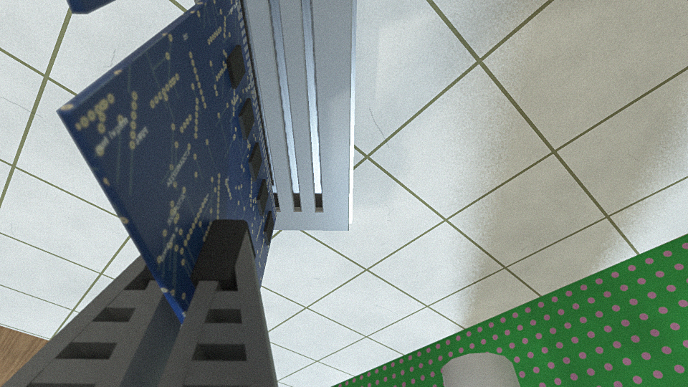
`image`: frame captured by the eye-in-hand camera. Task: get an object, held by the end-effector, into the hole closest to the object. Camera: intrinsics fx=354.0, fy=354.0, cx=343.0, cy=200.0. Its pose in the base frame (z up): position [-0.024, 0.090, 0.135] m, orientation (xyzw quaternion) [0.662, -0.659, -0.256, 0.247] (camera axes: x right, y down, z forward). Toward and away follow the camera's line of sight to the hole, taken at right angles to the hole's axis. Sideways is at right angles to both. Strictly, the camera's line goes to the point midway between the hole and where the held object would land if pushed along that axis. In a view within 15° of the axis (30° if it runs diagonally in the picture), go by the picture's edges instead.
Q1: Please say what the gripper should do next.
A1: It's lined up and straight, so push it straight in.

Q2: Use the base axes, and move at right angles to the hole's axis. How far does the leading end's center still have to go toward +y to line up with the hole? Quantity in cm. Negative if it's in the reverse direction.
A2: 0.0

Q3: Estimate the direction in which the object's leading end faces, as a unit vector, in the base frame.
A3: [0.00, 0.00, -1.00]

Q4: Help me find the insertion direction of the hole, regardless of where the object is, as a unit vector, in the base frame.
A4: [0.00, 0.00, -1.00]

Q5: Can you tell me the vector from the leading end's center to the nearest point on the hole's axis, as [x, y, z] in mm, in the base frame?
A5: [-0.2, 0.0, 0.0]

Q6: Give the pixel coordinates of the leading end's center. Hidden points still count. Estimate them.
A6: [258, 123]

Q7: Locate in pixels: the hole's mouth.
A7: [260, 120]

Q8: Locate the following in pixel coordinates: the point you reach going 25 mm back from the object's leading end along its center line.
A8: [240, 171]

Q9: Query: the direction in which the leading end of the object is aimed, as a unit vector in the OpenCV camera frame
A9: [0.01, -0.66, 0.75]

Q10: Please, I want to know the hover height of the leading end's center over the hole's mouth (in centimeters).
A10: 0.3

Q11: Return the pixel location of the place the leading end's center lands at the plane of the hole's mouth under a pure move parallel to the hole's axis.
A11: [260, 119]

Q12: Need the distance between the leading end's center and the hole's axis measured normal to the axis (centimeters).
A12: 0.0
